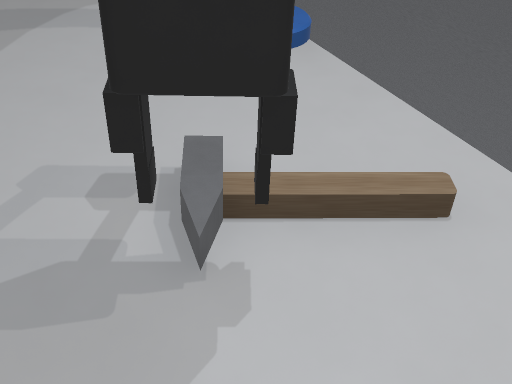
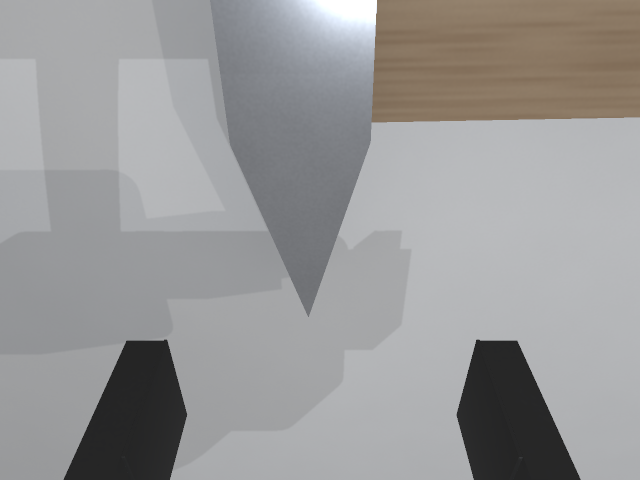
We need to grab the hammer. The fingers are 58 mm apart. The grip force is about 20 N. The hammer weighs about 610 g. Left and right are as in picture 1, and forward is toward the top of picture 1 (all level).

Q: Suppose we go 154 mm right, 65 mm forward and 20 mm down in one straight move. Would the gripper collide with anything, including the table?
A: No.
